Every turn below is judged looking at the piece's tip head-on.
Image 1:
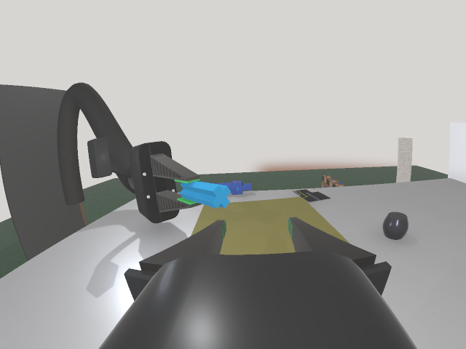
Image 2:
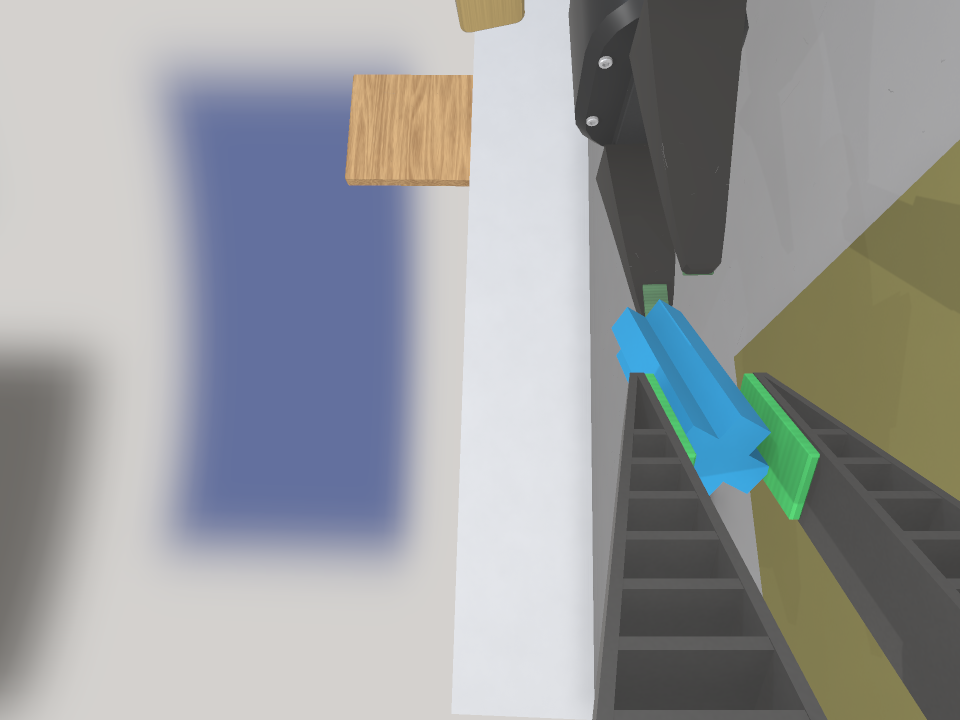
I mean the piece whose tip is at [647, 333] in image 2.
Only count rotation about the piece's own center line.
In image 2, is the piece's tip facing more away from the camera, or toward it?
Away
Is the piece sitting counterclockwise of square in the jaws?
Yes
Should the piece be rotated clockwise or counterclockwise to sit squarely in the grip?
Clockwise
